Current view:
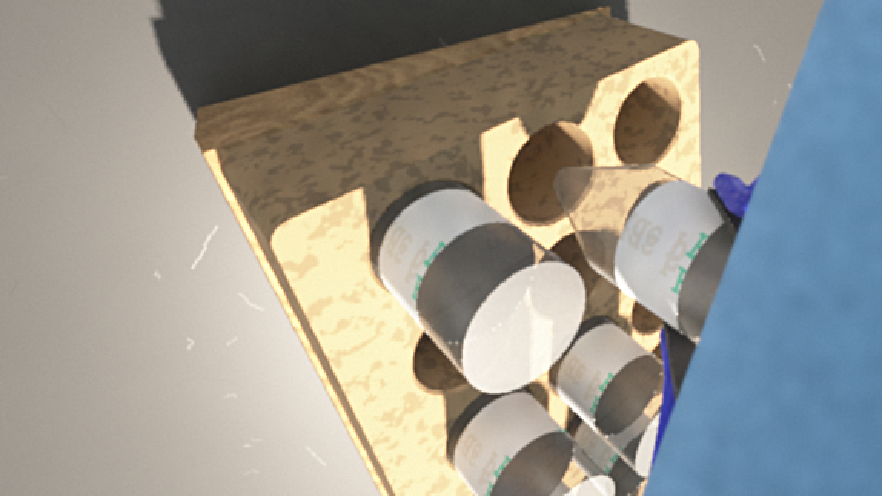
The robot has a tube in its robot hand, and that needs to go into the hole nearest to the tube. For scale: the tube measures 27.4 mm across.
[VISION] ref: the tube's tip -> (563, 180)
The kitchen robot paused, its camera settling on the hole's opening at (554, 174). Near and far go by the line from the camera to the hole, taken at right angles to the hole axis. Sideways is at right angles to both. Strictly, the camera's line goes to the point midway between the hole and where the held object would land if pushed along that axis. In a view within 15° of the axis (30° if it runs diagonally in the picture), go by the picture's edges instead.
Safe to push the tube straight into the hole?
Yes. It's lined up and straight, so slide it straight in.
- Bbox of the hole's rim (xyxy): [508, 123, 596, 223]
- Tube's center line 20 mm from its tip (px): (616, 212)
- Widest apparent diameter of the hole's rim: 108 px
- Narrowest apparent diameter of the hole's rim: 77 px
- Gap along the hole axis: 4.1 mm
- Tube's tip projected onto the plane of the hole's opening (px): (554, 174)
